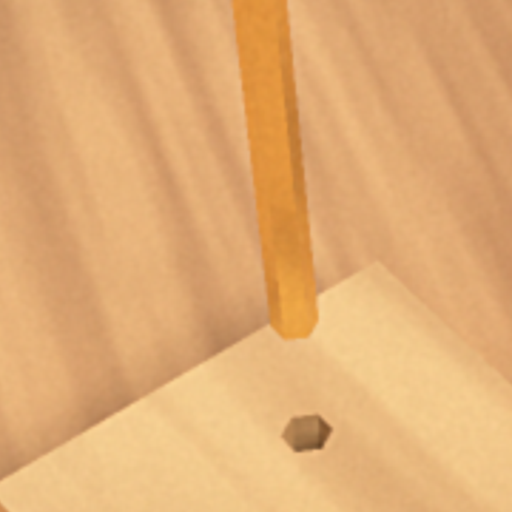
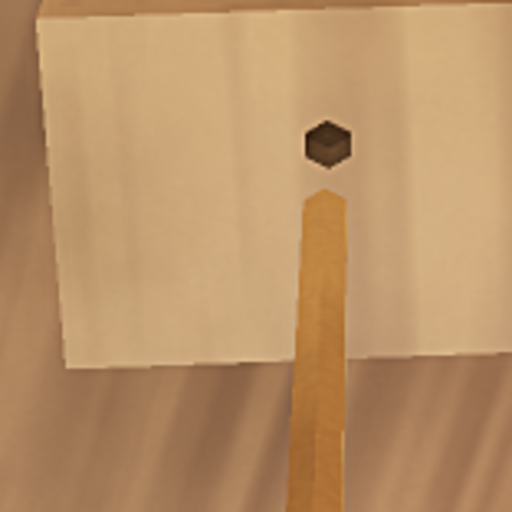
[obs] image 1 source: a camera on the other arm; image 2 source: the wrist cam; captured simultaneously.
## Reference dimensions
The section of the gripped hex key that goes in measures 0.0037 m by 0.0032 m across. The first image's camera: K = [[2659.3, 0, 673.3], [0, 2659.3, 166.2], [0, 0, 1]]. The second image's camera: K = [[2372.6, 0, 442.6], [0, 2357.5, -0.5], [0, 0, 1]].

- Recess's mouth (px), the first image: [306, 433]
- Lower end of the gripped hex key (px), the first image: [295, 325]
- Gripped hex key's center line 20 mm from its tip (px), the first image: [274, 135]
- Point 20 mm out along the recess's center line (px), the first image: [288, 260]
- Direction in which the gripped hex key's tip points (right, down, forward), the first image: [-0.03, 0.71, 0.70]
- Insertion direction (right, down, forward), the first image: [-0.03, 0.71, 0.70]
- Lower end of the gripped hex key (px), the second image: [325, 209]
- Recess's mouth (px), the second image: [327, 144]
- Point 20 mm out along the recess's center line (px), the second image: [324, 250]
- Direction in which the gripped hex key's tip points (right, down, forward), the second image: [-0.03, -0.31, 0.95]
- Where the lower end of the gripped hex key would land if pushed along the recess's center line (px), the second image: [327, 144]
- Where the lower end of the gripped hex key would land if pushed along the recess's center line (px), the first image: [306, 433]

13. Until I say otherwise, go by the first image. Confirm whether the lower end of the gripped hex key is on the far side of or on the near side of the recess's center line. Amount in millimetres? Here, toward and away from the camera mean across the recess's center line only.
0.0 mm

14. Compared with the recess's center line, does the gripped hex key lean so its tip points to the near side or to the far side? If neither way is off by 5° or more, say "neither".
neither

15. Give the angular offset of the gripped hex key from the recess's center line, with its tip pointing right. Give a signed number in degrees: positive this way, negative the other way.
0.1

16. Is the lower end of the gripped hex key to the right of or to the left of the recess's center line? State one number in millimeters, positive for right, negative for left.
0.0

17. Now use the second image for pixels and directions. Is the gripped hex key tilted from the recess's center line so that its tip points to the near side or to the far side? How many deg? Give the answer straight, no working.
Far side, 0.3°
